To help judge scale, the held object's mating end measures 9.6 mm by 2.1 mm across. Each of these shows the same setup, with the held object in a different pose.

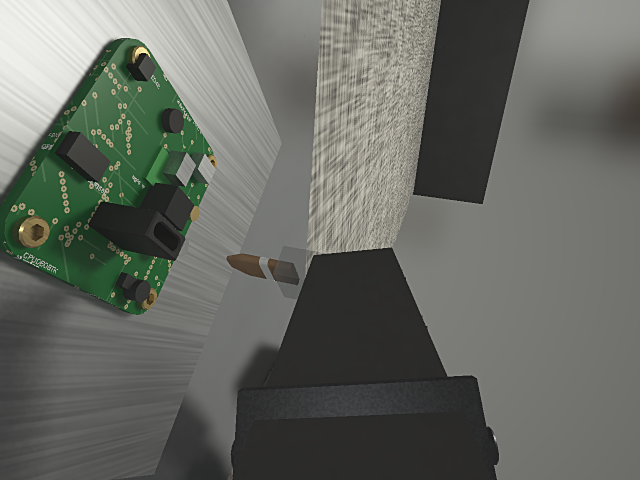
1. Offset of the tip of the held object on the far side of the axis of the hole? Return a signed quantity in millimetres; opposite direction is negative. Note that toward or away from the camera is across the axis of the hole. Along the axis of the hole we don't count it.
11.5
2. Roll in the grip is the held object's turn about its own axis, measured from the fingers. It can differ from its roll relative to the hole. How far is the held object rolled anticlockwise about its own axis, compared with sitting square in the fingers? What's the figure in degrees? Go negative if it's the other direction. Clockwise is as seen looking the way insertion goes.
-6.1
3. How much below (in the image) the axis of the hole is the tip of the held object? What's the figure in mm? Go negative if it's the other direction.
2.8
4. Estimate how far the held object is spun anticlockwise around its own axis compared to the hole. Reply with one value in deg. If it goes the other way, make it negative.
-6.1

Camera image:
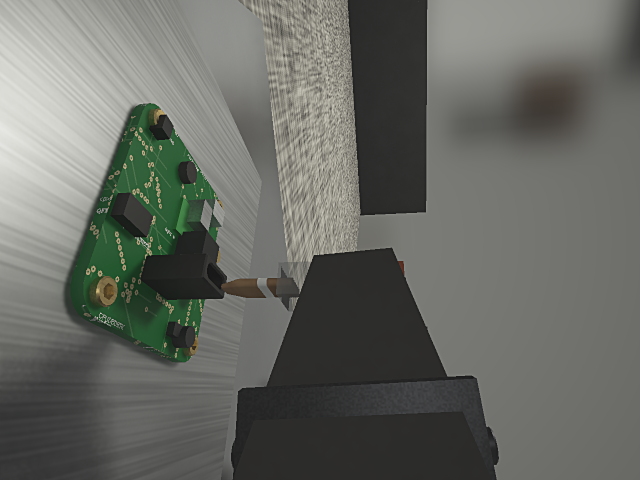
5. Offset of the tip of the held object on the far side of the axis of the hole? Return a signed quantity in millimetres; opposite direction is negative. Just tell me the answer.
-1.4
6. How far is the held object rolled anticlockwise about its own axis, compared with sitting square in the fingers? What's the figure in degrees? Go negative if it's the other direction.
-1.4
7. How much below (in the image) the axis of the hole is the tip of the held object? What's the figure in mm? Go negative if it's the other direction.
3.1
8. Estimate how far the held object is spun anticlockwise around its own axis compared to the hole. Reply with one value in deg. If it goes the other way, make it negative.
1.2
